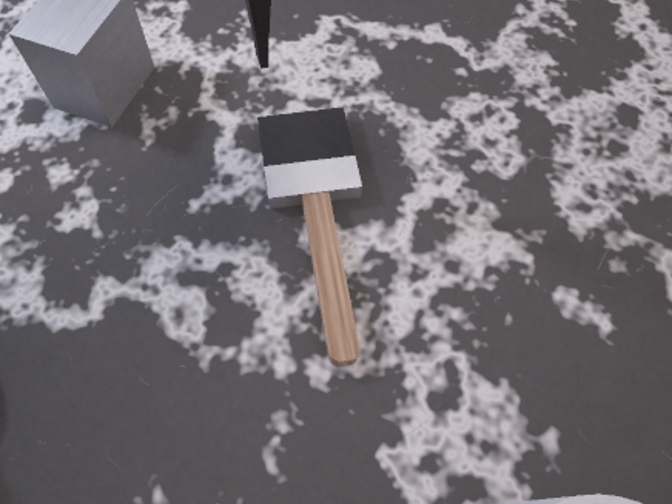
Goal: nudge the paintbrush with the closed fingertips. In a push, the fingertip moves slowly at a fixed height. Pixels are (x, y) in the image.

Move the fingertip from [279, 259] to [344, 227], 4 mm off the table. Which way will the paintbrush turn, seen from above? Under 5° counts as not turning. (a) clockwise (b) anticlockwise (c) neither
b
